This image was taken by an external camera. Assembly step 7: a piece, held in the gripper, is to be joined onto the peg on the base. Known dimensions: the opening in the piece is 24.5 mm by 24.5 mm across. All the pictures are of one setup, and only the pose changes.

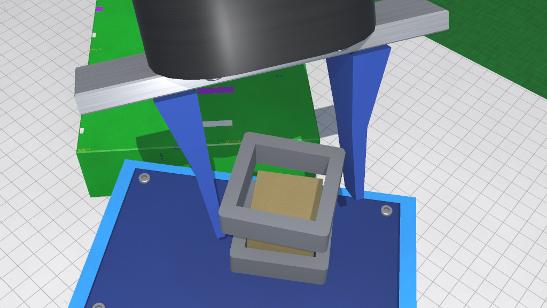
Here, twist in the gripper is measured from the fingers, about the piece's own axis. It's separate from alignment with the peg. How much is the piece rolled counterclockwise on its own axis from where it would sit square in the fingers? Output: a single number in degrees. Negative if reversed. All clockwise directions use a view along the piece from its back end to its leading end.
-30
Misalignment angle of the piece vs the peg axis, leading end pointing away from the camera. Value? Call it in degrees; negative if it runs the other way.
+2
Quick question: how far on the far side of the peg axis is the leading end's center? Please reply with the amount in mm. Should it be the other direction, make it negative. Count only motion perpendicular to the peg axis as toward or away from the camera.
-5
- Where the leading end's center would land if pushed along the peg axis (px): [282, 212]

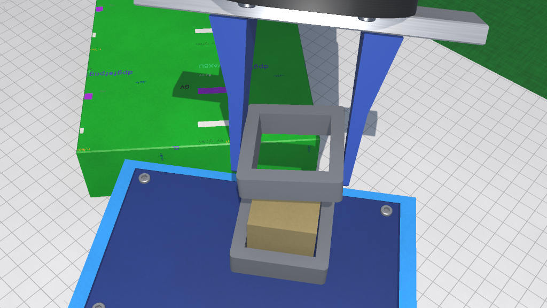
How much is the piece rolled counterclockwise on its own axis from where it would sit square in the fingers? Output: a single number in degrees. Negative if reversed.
+3
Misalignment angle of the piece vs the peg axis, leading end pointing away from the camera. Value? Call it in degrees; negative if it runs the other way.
0
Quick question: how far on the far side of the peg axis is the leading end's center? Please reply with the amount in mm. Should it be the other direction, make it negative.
+12
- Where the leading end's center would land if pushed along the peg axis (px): [292, 174]

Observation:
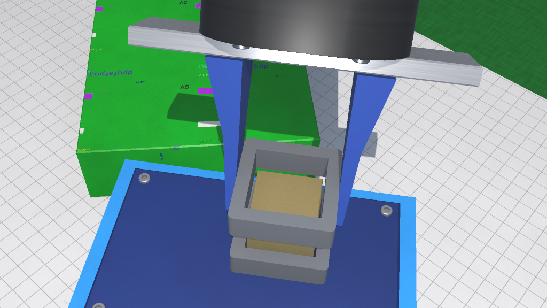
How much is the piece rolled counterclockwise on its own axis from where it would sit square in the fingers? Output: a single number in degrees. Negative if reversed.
0
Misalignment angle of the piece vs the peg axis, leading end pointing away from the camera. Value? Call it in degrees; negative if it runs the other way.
0
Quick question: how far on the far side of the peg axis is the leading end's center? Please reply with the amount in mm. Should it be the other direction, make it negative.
0
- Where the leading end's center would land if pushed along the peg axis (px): [286, 200]

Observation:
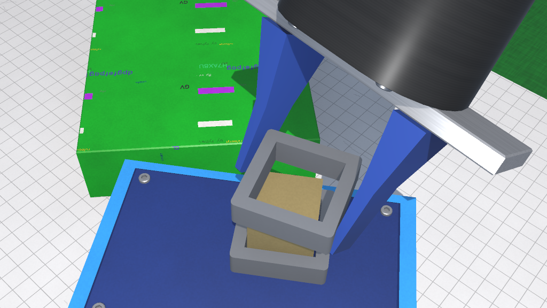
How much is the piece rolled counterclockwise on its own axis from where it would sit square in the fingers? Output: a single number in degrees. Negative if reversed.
+27
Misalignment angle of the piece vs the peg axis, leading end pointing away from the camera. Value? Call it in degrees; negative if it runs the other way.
+1
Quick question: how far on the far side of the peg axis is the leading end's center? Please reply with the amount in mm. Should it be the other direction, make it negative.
0
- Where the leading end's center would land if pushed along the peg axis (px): [296, 202]

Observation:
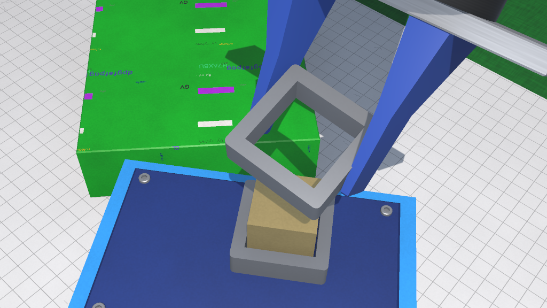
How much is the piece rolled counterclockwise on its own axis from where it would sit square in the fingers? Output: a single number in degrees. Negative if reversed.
+2
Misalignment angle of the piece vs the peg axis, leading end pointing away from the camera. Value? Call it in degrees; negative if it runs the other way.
+16
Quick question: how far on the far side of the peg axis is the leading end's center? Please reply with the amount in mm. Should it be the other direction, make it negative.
-1
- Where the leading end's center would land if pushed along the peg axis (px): [297, 203]

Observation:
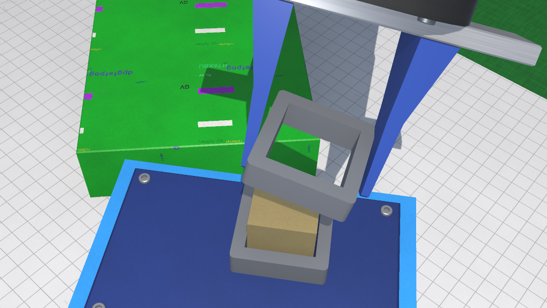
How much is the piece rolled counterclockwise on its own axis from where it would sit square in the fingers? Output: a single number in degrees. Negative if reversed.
-10
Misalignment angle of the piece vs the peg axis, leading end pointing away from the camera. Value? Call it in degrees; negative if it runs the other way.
0
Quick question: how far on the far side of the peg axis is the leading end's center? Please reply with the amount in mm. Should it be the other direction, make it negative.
+3
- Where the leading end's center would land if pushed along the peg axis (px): [303, 196]

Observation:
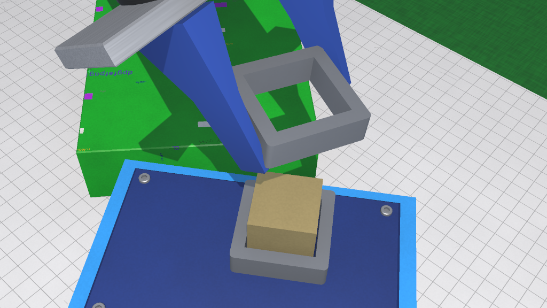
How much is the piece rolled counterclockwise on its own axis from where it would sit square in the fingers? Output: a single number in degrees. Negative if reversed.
-29
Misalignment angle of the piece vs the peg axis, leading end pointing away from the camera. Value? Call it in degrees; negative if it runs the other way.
0
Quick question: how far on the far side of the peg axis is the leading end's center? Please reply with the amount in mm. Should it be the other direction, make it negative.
+11
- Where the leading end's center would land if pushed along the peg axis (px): [287, 176]

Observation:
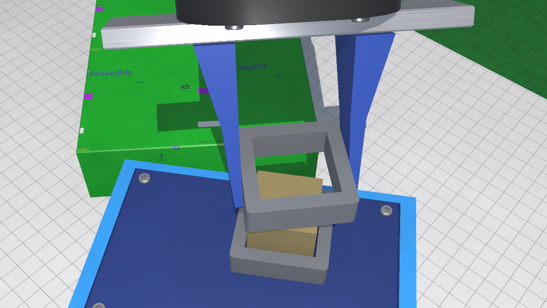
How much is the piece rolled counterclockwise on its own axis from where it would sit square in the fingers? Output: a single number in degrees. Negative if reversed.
0
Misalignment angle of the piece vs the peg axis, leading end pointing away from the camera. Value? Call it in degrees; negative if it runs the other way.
0
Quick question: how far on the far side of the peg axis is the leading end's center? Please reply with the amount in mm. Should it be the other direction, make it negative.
-2
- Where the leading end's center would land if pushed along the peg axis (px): [291, 205]
